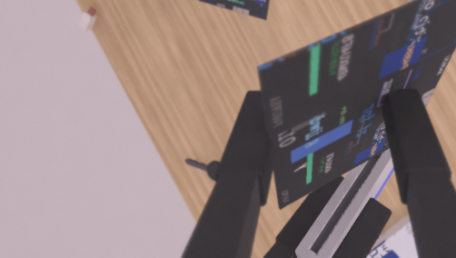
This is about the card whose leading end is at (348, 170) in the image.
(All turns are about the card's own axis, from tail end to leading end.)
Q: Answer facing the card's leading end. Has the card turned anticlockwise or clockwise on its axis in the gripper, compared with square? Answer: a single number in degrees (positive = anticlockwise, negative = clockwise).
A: -29

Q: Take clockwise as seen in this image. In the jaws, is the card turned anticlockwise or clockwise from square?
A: anticlockwise

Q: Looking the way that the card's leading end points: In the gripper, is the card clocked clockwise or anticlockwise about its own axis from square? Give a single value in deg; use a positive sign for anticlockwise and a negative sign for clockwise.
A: 29

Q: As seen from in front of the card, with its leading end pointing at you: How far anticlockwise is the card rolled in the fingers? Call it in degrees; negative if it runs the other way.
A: -29
